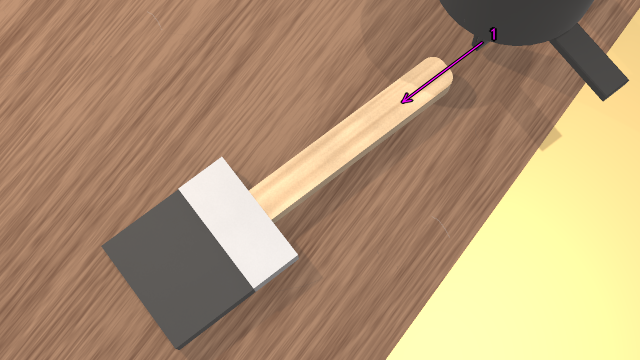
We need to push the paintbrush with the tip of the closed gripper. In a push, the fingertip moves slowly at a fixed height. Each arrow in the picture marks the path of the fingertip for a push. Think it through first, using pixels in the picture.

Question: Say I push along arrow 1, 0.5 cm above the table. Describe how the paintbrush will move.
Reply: Center of mass: (257, 210)
Path: (482, 42) to (402, 101)
The line of the push goes through the center of mass.
That leaves almost no lever to turn it.
Answer: It slides along with almost no turn.
